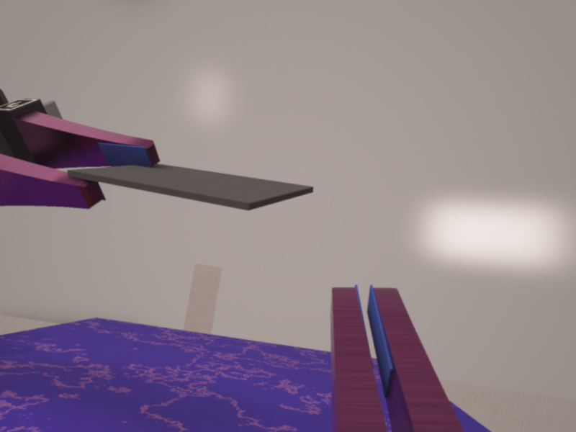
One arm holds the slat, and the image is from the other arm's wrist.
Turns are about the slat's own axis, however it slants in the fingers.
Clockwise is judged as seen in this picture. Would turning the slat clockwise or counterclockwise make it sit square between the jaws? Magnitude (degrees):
Counterclockwise, 23 deg
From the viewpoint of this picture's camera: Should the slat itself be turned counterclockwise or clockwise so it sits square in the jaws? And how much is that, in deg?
Counterclockwise, 23 deg
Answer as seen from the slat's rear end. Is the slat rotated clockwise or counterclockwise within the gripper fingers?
Counterclockwise
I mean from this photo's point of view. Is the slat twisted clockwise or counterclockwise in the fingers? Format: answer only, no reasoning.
Clockwise
